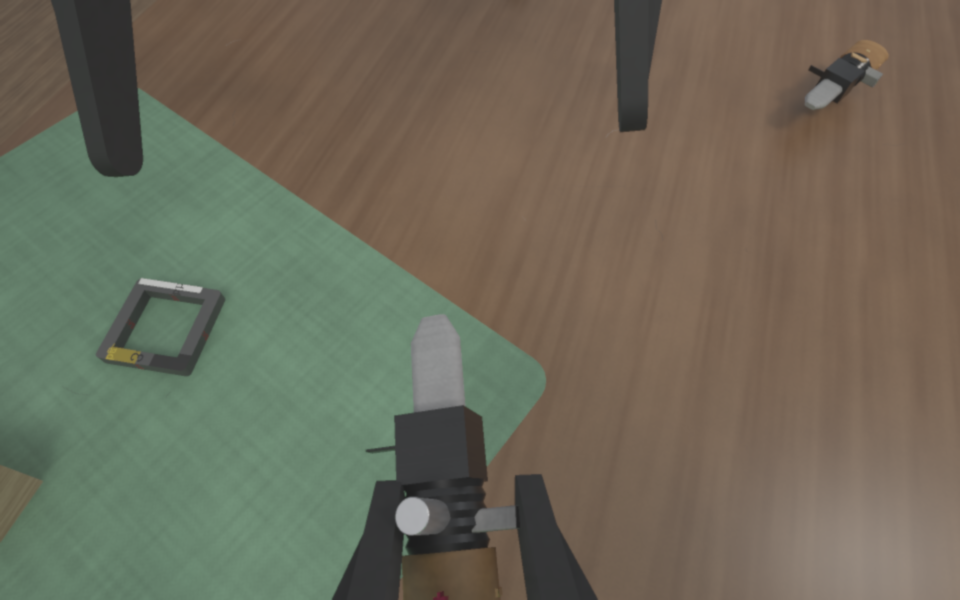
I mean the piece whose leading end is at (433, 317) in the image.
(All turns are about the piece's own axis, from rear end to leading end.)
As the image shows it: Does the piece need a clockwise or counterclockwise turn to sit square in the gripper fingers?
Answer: Clockwise
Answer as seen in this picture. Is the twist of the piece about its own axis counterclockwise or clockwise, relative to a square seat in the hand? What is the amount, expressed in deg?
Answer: 18° counterclockwise
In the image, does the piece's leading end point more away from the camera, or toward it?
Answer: Away
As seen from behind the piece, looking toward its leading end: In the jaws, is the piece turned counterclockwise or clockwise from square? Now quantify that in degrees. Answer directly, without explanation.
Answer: 18° counterclockwise
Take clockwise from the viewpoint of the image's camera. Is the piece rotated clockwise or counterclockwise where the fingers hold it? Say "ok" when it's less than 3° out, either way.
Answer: Counterclockwise
